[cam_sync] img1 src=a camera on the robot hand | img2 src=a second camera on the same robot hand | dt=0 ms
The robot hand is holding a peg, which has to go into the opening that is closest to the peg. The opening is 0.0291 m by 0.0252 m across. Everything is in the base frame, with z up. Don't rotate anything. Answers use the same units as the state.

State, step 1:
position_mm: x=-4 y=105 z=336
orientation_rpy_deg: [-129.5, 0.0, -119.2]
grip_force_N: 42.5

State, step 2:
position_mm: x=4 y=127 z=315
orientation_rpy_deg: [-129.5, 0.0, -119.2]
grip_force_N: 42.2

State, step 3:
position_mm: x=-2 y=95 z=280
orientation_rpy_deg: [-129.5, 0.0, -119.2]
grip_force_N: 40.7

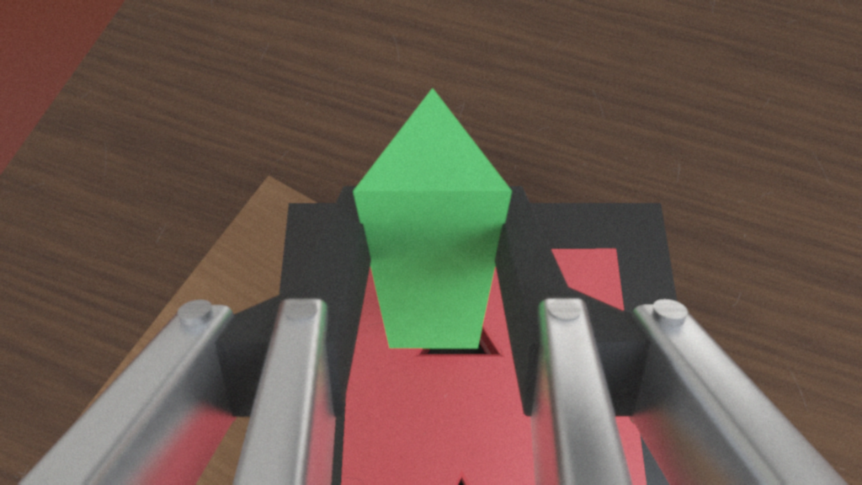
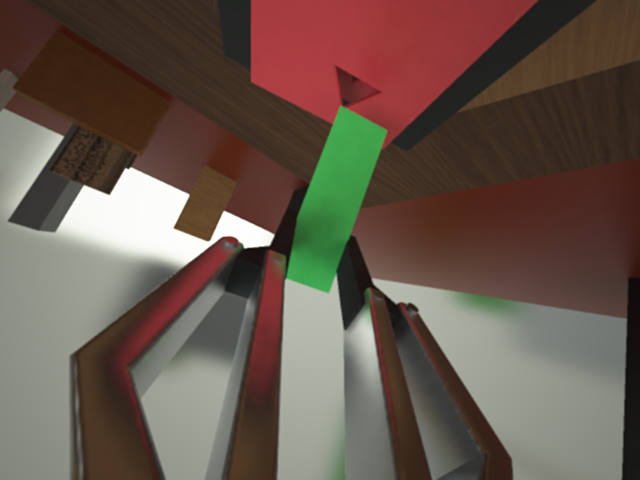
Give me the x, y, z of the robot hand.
x=-2 y=95 z=280

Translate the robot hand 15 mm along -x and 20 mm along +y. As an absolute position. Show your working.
Now at x=-2 y=95 z=280
Move by x=-15 y=20 z=0
x: -2 - 15 = -17
y: 95 + 20 = 115
z: 280 + 0 = 280
=> x=-17 y=115 z=280
